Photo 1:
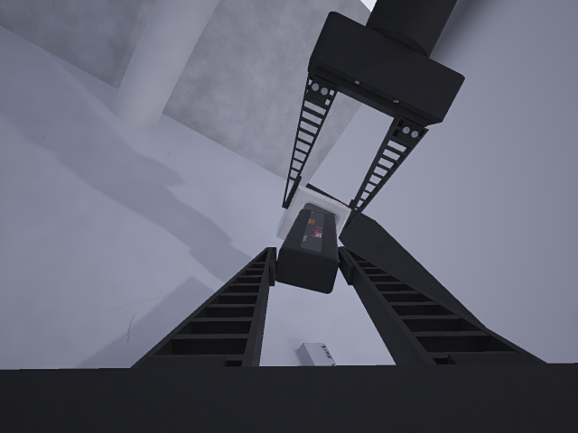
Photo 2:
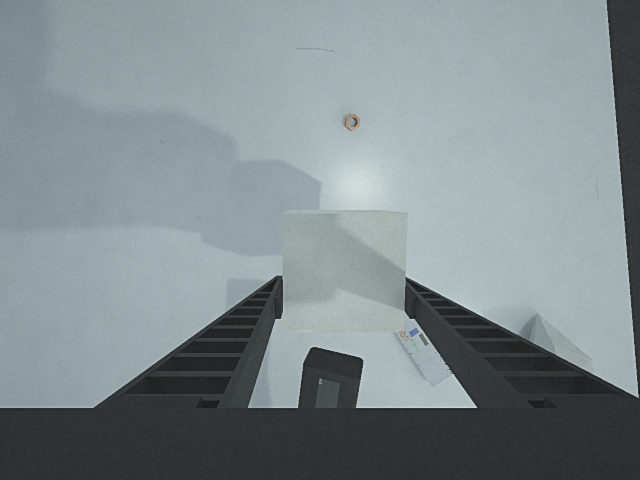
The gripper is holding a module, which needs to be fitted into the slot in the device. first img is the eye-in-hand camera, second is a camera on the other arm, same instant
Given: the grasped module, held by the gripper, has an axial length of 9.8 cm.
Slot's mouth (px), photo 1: [317, 219]
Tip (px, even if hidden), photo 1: [315, 222]
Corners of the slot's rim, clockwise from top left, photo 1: [306, 201], [339, 215], [328, 237], [296, 223]
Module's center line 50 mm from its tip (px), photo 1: [311, 241]
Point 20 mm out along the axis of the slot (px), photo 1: [320, 224]
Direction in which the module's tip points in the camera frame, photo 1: [0.14, -0.22, 0.97]
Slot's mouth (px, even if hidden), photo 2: [343, 317]
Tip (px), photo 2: [334, 360]
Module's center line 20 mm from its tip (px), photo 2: [329, 395]
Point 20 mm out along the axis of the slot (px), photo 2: [343, 356]
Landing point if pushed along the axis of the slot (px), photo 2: [334, 317]
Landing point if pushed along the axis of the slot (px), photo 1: [313, 217]

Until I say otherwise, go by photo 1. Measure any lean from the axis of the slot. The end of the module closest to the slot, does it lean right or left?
It leans right.

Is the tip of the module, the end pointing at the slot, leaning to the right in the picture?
Yes

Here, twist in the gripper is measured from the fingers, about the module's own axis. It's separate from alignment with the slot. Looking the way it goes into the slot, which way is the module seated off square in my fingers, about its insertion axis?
Clockwise

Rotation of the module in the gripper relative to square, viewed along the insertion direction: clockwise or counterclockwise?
Clockwise

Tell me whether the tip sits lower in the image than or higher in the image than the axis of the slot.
Higher

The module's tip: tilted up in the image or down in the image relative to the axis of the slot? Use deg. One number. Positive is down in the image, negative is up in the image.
-3

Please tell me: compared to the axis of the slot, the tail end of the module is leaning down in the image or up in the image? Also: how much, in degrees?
Down, 3 degrees

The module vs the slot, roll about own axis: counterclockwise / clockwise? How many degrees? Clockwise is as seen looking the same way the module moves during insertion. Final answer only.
Counterclockwise, 13 degrees

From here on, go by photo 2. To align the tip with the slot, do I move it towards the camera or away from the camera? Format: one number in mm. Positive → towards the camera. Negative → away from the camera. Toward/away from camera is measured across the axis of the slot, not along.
0

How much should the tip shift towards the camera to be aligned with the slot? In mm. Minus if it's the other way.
0
